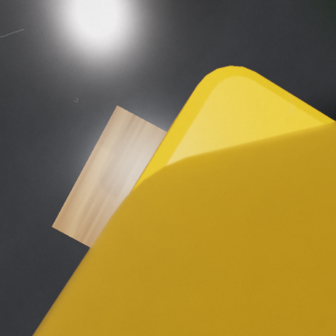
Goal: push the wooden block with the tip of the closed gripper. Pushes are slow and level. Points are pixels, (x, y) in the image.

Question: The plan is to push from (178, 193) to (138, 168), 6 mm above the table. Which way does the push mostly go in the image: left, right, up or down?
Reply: left

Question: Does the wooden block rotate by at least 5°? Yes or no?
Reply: Yes
